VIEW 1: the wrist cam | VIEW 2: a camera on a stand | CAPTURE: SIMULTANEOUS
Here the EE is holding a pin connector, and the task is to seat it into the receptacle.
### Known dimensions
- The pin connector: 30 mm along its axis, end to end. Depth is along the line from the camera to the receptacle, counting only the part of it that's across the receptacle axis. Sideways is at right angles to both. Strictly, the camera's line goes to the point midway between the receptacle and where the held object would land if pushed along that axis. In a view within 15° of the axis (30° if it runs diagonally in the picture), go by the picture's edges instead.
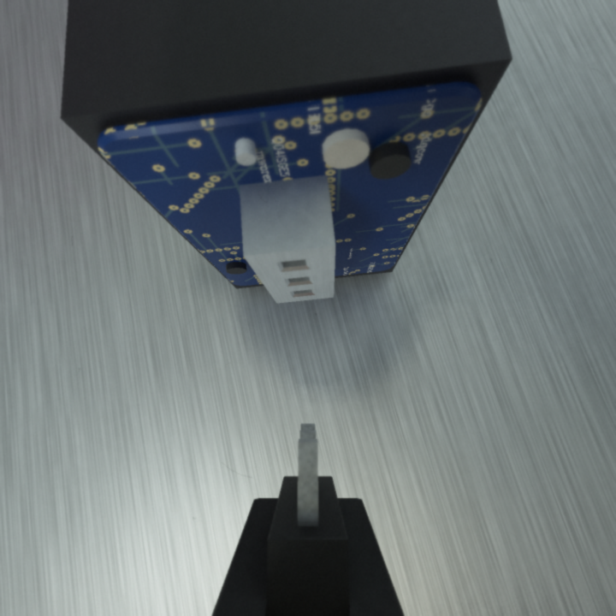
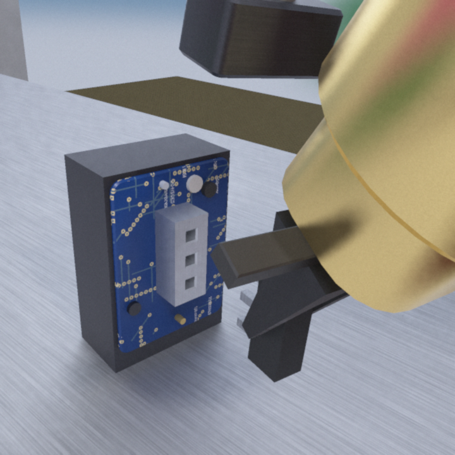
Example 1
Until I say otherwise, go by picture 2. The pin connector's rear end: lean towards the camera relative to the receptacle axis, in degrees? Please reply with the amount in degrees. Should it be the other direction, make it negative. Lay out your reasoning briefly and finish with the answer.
If it were straight, the pin connector would be seen about 54° from end-on
It's seen about 50° from end-on
Its rear end leans 54 - 50 = 4° closer to the camera, so its leading end points farther from the camera
So: 4
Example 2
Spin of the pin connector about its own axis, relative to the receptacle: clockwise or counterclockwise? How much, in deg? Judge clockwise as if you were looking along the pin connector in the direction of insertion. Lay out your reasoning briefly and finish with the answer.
Across its leading end, its midline runs from [240, 323] to [248, 262]
Matched to the receptacle, that would run from [241, 322] to [246, 263]
So it's rolled about 4° clockwise
So: 4° clockwise
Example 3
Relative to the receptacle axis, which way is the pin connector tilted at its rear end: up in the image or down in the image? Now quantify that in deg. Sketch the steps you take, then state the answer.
Leading end at [243, 294]
20 mm back along its center line: [277, 320]
If it were straight, that would be at [281, 318]
The difference has a component of 3.5 px down in the image
At about 2.77 px/mm, that's 3.5 / 2.77 = 1.3 mm
Its rear end leans asin(1.3 / 20) = 4° that way, so its leading end points up in the image
So: 4° down
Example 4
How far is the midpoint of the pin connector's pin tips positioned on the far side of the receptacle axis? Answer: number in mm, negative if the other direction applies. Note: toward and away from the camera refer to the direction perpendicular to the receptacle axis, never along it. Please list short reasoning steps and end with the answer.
Picture 2: leading end at [243, 294], receptacle at [191, 260]
Picture 1: leading end at [308, 431], receptacle at [299, 281]
Let g be the gap along the axis, d the offset away from picture 2's camera, and s the offset downward in picture 2
s ≈ -0.4 mm
In picture 2 it looks 24.3 mm out along the axis: 0.73 g + 0.69 d = 24.3
In picture 1 it looks -1.0 mm across the axis (right is positive): 0.78 d - 0.63 s = -1.0
Solving: g = 34.8 mm, d = -1.6 mm
So: -1.6
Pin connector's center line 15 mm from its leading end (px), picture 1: [308, 505]
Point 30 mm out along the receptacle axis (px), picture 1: [310, 407]
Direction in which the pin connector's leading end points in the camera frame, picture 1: [0.00, -0.98, 0.20]
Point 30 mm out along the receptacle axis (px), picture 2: [236, 290]
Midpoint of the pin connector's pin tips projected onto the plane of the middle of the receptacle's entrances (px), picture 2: [189, 258]
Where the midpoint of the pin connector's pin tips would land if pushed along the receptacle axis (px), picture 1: [294, 280]
